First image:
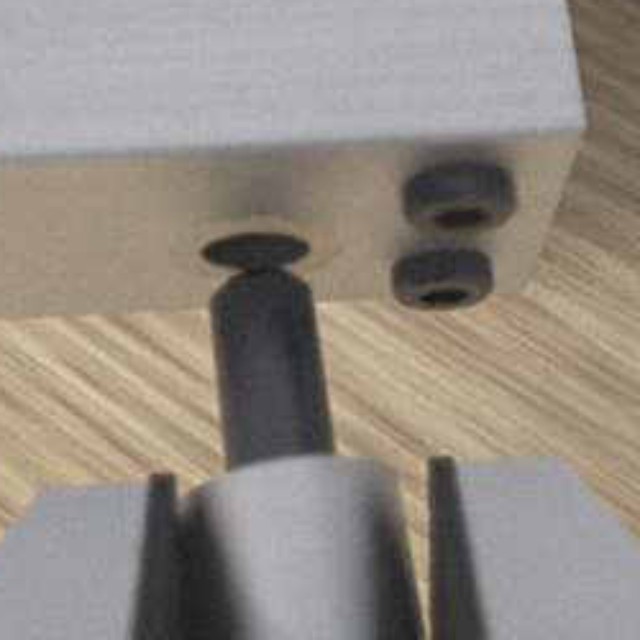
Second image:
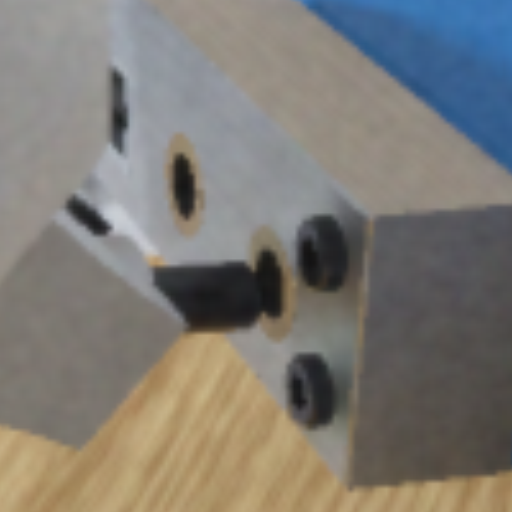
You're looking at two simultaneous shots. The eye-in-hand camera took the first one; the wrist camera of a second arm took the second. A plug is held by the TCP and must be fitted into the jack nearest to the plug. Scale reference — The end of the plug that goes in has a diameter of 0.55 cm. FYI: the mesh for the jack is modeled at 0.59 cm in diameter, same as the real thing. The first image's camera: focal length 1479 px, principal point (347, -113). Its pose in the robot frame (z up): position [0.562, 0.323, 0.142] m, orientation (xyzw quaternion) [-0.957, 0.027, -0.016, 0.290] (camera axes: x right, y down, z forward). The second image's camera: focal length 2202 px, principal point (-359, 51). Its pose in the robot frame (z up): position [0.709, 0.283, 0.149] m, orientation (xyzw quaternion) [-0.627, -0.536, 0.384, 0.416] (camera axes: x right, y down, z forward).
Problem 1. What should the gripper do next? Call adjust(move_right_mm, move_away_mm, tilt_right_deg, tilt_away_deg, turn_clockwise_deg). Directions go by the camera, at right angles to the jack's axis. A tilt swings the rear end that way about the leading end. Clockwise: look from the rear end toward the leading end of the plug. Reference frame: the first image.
adjust(-0.1, -0.8, -5, 5, 0)
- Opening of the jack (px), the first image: (255, 250)
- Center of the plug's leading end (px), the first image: (258, 283)
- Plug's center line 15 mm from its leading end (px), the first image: (297, 585)
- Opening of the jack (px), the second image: (270, 283)
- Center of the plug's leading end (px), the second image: (252, 295)
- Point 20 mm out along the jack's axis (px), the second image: (26, 307)
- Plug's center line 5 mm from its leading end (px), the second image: (195, 298)
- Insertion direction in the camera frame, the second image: [0.99, -0.08, 0.11]
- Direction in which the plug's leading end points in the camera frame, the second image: [0.97, -0.03, 0.23]
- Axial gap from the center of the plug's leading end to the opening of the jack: 1.5 mm
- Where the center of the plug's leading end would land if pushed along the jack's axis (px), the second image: (270, 293)
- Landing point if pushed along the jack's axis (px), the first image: (257, 256)
